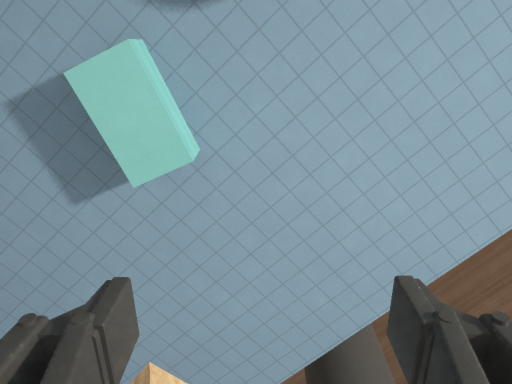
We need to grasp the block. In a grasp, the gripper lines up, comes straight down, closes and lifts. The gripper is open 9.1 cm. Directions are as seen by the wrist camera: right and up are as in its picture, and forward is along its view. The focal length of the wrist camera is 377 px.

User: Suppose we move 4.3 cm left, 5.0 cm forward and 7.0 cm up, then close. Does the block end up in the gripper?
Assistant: Yes

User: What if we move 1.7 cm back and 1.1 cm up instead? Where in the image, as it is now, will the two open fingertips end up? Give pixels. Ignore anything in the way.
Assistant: (118, 287) and (409, 286)

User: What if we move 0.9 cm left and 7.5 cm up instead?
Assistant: (111, 98) and (365, 95)

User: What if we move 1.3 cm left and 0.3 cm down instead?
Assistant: (99, 316) and (353, 315)

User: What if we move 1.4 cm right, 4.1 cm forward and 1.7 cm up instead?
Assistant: (193, 243) and (387, 242)
